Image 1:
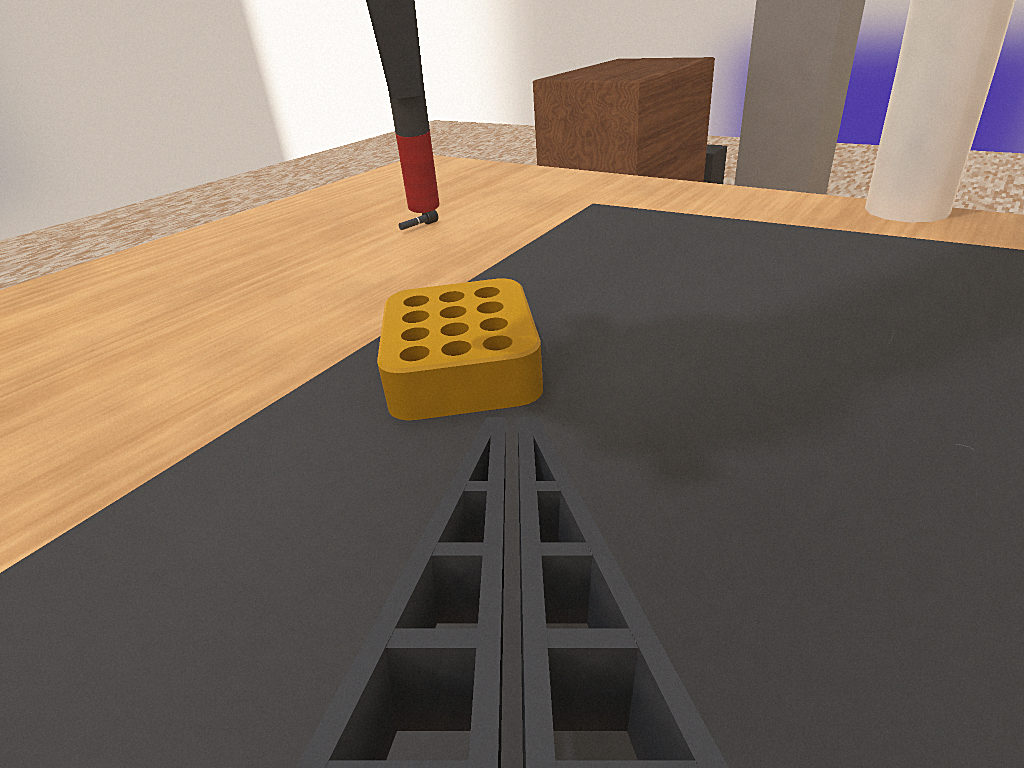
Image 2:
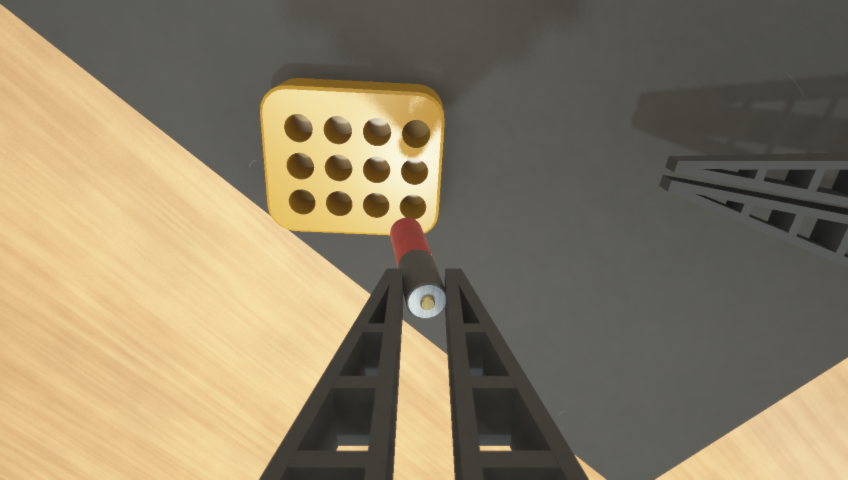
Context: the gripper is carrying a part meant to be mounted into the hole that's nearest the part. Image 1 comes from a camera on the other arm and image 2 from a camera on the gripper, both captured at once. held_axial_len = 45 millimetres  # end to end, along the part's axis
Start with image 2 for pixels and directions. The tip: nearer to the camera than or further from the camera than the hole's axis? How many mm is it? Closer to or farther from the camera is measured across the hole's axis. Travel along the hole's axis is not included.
Further, 3.8 mm

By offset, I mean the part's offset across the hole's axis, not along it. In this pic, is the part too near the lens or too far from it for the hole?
Too far

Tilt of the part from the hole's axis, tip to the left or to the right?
Left

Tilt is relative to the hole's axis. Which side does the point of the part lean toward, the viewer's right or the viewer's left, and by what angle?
The viewer's left, 9°

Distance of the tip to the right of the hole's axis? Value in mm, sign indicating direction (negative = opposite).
-1.6

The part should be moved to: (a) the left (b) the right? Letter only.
b
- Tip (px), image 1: (423, 206)
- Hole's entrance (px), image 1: (456, 348)
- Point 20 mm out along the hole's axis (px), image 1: (449, 299)
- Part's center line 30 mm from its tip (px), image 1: (409, 111)
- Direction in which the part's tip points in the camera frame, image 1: [0.04, 0.75, 0.66]
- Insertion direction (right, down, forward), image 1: [0.08, 0.84, 0.54]
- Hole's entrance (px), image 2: (414, 171)
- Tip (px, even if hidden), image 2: (406, 232)
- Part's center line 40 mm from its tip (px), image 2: (424, 293)
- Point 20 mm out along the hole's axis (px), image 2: (413, 187)
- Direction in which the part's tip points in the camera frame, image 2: [-0.15, -0.41, 0.90]
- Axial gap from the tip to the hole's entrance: 53.5 mm
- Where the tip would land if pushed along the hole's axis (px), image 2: (410, 180)
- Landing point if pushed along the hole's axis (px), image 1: (446, 347)
